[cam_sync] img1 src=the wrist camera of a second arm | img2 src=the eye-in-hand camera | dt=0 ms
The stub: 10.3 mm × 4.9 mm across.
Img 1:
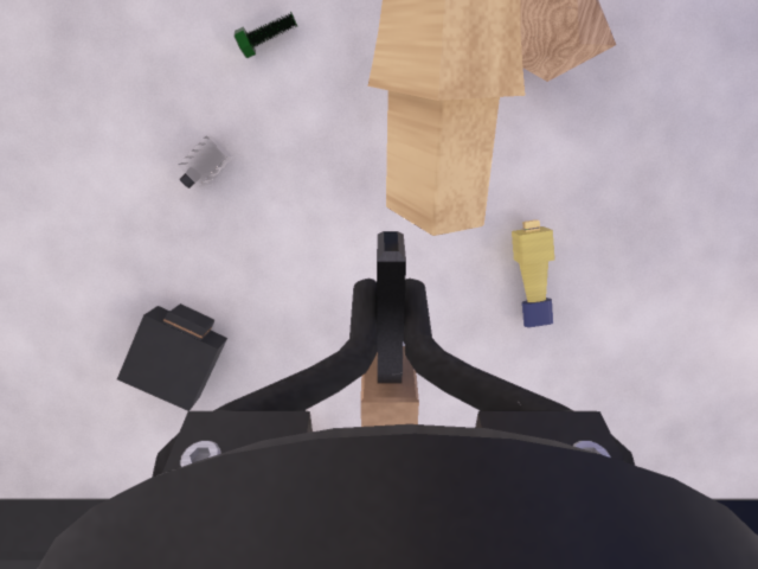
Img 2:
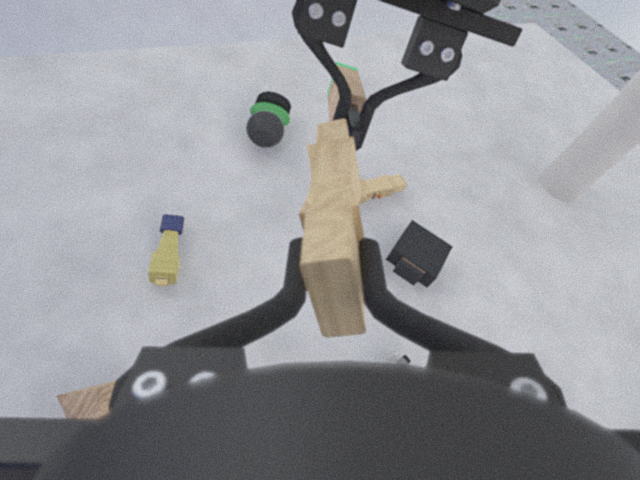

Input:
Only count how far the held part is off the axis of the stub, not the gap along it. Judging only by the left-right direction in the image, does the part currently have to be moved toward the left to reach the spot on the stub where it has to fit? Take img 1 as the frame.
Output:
Yes
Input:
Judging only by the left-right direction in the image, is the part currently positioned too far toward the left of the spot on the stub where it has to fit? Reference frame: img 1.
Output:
No
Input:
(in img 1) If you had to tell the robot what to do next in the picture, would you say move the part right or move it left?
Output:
I'd say move it left.
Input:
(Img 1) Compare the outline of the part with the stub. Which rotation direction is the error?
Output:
Counterclockwise
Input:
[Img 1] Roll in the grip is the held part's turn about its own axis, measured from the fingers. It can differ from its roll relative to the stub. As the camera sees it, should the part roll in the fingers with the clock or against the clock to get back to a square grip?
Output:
with the clock
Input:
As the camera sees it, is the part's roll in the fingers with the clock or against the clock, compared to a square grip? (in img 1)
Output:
against the clock
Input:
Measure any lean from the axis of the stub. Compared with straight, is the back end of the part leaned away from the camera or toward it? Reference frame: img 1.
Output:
Away from the camera
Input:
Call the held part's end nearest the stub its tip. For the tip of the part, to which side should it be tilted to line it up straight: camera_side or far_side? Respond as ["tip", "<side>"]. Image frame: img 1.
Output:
["tip", "far_side"]
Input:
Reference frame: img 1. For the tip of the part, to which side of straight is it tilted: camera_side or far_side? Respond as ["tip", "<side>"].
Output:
["tip", "camera_side"]
